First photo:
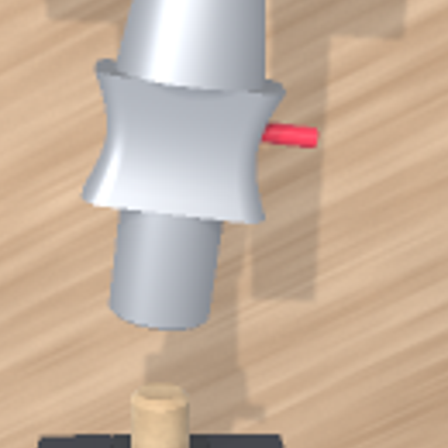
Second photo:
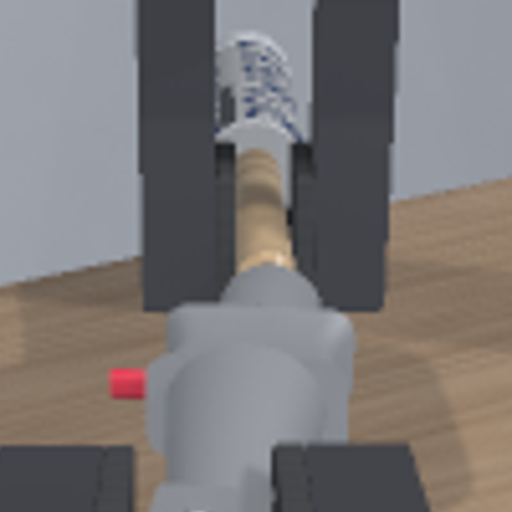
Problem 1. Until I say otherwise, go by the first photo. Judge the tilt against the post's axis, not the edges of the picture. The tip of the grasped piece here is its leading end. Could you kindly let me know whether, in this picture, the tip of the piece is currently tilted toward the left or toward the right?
The tip is tilted toward the left.
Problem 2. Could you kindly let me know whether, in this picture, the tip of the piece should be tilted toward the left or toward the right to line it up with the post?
The tip should be tilted toward the right.
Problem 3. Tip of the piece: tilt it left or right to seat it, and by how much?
Right by 7°
